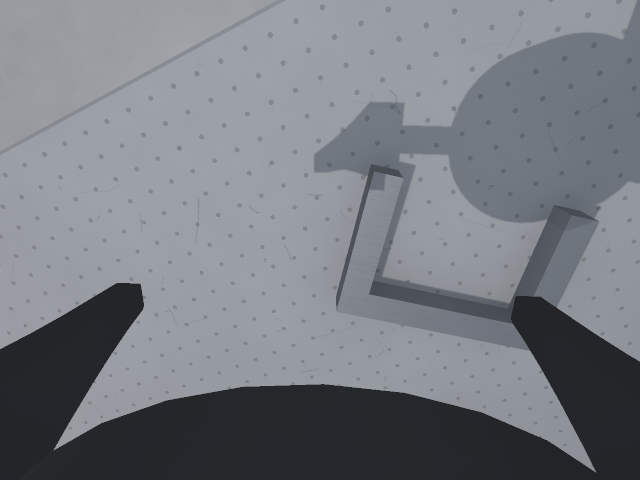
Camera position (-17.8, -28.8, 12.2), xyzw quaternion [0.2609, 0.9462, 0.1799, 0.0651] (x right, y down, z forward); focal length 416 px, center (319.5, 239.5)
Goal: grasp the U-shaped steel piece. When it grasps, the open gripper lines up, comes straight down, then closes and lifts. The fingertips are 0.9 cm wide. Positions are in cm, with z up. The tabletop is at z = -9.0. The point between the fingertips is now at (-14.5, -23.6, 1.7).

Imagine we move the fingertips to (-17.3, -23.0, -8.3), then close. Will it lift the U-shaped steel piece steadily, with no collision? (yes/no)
no

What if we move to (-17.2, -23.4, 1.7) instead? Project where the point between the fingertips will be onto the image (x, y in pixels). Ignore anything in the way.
(413, 262)

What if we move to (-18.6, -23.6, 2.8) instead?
(470, 248)

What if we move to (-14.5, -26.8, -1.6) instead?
(279, 180)

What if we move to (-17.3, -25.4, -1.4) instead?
(370, 173)

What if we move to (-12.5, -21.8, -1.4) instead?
(305, 317)

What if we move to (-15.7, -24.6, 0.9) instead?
(344, 241)

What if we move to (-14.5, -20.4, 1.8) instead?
(379, 380)
